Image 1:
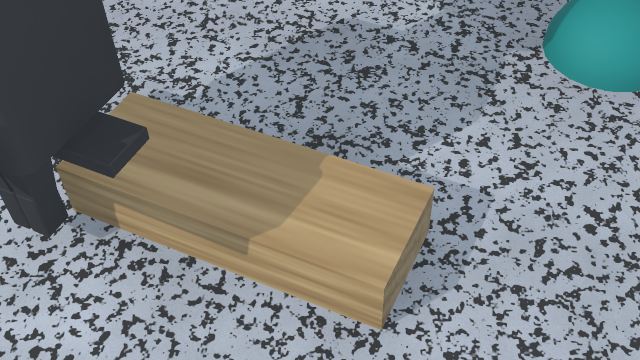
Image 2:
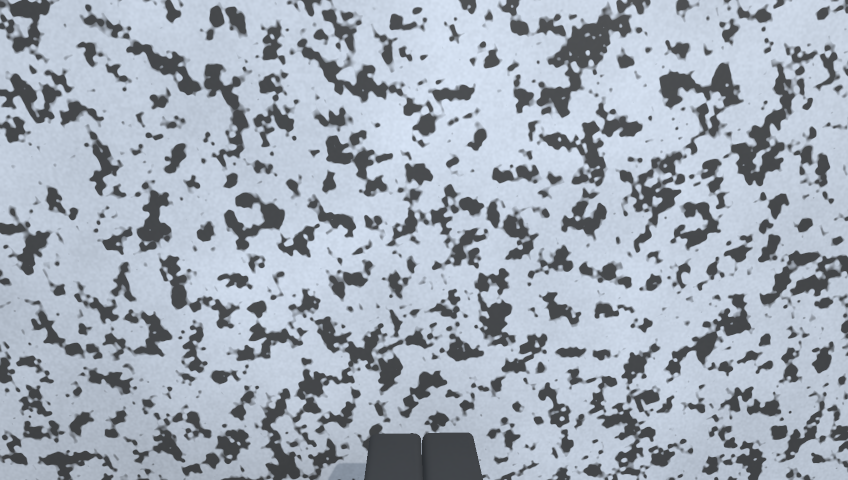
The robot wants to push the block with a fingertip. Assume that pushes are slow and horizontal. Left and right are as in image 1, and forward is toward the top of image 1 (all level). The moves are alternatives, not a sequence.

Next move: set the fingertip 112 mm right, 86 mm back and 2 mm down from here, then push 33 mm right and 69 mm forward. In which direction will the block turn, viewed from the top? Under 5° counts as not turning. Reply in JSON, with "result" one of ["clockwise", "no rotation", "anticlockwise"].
{"result": "anticlockwise"}

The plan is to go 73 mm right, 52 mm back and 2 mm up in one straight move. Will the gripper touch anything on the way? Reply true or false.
false

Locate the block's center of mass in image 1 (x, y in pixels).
(244, 199)

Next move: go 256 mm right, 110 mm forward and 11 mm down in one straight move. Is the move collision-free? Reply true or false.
false

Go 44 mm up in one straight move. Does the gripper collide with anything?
No

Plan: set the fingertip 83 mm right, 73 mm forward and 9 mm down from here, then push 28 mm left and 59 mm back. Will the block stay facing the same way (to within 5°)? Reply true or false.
false

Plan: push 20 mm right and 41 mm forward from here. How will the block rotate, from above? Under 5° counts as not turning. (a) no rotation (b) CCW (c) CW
c

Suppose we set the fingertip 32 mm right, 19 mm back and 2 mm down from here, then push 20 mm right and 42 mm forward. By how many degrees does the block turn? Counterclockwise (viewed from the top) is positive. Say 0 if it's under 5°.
-21

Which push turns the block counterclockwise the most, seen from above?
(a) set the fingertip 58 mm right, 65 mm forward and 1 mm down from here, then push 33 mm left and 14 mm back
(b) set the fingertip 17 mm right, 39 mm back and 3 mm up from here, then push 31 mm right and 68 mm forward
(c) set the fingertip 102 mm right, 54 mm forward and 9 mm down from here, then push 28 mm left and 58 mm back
(a)

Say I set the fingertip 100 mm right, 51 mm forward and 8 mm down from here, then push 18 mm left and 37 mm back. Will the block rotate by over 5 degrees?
No

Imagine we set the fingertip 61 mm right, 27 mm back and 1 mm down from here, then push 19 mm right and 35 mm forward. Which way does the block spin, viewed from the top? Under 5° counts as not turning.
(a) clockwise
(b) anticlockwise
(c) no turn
c

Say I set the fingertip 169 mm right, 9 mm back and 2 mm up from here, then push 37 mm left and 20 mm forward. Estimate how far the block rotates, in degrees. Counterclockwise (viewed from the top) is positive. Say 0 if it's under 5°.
7

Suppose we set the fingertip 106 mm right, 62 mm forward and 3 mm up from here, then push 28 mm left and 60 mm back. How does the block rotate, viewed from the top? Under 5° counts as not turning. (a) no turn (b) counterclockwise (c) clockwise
a

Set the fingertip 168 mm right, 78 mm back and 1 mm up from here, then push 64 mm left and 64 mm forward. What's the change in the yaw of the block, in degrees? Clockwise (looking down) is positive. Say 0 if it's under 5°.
0

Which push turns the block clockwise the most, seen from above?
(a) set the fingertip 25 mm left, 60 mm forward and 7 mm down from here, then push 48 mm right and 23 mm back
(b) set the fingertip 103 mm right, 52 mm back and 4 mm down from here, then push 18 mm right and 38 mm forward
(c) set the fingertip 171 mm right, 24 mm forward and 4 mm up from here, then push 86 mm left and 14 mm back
(c)
